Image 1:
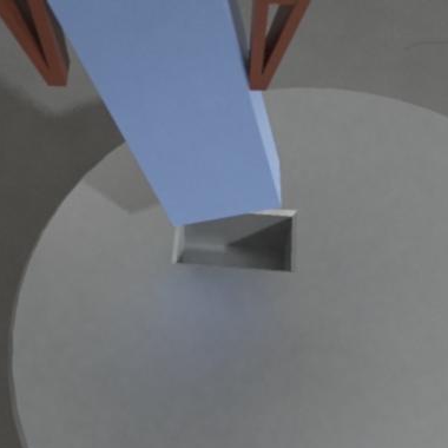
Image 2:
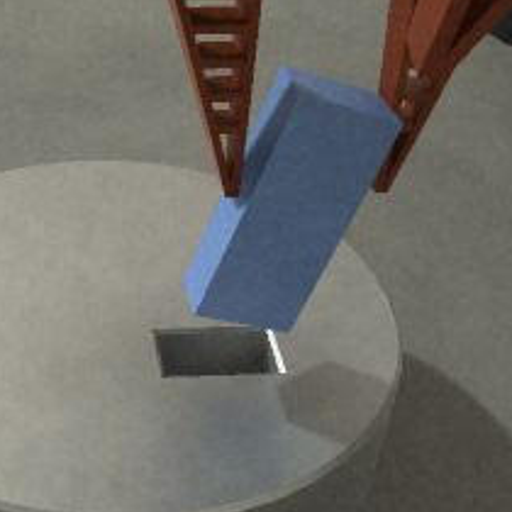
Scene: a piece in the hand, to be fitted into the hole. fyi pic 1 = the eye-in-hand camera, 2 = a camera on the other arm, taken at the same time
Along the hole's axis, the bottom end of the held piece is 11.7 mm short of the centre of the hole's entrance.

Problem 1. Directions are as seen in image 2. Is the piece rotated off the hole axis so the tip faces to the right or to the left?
left
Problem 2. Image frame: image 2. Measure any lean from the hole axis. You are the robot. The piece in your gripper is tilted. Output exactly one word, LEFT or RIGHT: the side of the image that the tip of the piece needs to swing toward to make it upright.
RIGHT
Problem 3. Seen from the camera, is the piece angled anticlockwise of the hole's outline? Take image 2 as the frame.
Yes
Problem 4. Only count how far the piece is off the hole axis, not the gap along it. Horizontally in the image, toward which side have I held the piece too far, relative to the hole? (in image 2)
The right.
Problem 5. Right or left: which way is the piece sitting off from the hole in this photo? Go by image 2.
right
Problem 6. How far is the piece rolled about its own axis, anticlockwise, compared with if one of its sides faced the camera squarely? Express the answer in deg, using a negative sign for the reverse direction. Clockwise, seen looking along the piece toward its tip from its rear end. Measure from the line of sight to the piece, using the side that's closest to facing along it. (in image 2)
30
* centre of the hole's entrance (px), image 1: [235, 236]
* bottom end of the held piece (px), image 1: [226, 194]
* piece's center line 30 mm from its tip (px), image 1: [169, 53]
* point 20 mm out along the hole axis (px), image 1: [240, 167]
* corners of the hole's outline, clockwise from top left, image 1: [182, 205], [292, 213], [291, 268], [176, 260]
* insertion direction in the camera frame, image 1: [-0.02, 0.39, 0.92]
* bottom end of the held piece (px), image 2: [235, 306]
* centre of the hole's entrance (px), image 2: [217, 350]
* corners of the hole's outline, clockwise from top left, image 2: [156, 331], [267, 328], [281, 370], [165, 374]
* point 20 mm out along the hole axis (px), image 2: [227, 269]
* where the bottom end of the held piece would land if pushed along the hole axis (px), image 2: [230, 353]
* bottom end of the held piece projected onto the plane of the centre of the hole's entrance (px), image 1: [224, 232]
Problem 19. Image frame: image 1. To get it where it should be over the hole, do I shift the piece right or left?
right
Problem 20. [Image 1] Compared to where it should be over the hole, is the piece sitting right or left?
left
